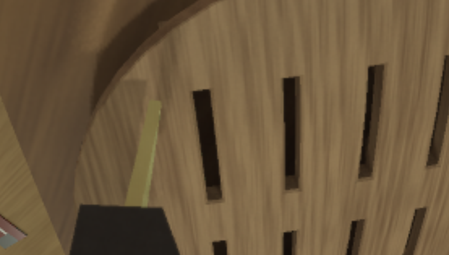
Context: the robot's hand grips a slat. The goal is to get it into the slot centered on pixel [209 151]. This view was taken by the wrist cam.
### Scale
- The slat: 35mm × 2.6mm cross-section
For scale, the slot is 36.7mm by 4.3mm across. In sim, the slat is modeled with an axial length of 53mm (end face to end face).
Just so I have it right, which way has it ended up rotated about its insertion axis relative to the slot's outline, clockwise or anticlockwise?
Clockwise
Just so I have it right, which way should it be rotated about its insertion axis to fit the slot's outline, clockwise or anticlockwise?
Anticlockwise
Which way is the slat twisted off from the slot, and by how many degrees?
Clockwise, 15.5°
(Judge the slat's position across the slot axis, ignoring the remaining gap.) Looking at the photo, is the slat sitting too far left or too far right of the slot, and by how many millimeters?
Too far left, 15.2 mm
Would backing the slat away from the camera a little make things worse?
No
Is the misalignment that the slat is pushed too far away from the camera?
No
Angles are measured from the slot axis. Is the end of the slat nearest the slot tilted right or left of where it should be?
right
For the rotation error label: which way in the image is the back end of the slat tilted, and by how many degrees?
Left, 4.9°
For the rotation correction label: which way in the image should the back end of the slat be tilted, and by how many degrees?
Right, 4.9°
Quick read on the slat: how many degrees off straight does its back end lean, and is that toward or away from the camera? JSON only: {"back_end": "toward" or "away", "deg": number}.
{"back_end": "toward", "deg": 6.8}
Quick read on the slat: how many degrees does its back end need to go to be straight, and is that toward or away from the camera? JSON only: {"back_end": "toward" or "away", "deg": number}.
{"back_end": "away", "deg": 6.8}
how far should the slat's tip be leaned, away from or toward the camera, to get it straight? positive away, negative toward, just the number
-6.8°
